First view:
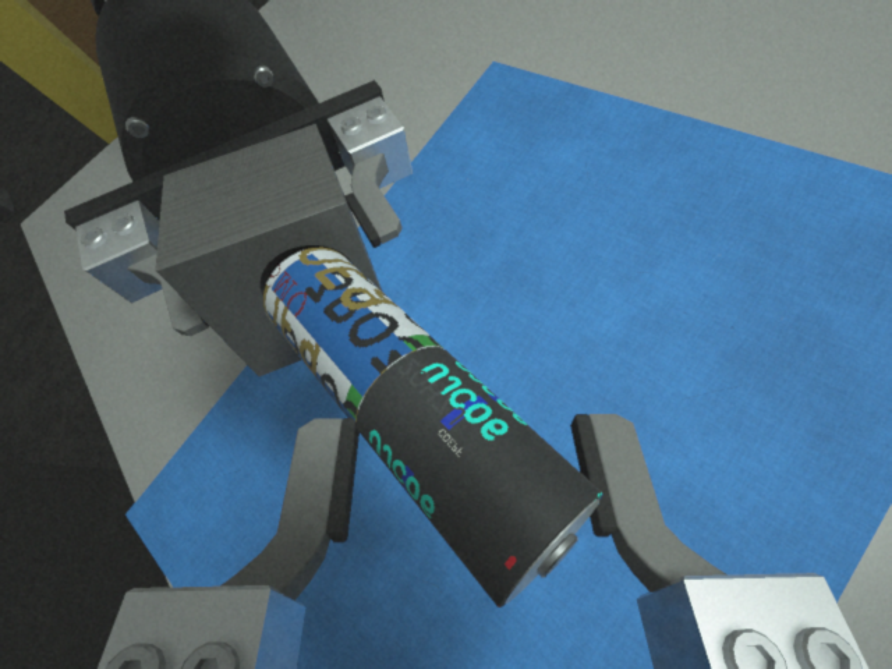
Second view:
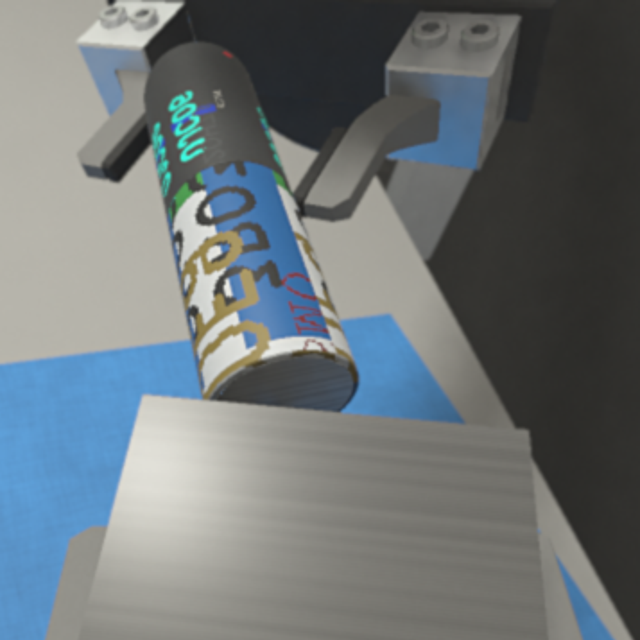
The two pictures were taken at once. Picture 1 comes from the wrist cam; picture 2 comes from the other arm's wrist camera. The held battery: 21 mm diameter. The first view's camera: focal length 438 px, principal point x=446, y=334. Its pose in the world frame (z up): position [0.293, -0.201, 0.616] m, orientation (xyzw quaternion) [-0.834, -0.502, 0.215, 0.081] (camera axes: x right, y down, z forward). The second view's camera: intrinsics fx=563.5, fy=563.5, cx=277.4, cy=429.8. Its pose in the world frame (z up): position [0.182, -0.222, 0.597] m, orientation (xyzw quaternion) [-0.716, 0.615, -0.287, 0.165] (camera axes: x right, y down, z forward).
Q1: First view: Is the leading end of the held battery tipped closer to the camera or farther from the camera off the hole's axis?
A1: farther

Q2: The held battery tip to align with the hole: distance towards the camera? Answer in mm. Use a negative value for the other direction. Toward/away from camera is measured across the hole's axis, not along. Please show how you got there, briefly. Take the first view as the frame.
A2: The first view: leading end at x=309, y=289, hole at x=310, y=283
The second view: leading end at x=284, y=402, hole at x=283, y=470
Let g be the gap along the axis, d the offset away from the first view's camera, and s the offset to the right in the first view
s ≈ -0.5 mm
In the first view it looks 1.3 mm out along the axis: 0.66 g + 0.75 d = 1.3
In the second view it looks 8.9 mm out along the axis: 0.92 g - 0.37 d - 0.11 s = 8.9
Solving: g = 7.6 mm, d = -5.0 mm
Answer: -5.0

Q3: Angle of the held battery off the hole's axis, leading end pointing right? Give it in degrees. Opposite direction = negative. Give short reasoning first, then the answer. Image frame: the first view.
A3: Leading end at x=309, y=289
50 mm back along its center line: x=459, y=449
If it were straight, that would be at x=360, y=507
The difference has a component of 109.1 px right
At about 6.43 px/mm, that's 109.1 / 6.43 = 17.0 mm
Its rear end leans asin(17.0 / 50) = 20° that way, so its leading end points left
Answer: -20
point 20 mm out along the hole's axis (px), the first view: x=325, y=345
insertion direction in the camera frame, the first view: [-0.34, -0.72, 0.60]
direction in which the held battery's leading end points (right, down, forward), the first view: [-0.64, -0.57, 0.51]
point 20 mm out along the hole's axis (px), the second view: x=298, y=348
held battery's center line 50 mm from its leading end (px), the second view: x=217, y=166
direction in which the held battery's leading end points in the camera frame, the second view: [0.23, 0.85, -0.48]
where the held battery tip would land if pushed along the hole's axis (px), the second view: x=277, y=454
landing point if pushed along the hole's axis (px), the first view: x=304, y=268

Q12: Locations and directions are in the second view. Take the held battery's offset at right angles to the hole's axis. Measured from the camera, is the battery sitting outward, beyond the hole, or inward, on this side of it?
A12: Inward

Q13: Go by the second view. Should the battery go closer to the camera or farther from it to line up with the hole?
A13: Farther

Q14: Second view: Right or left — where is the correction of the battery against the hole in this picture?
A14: Right
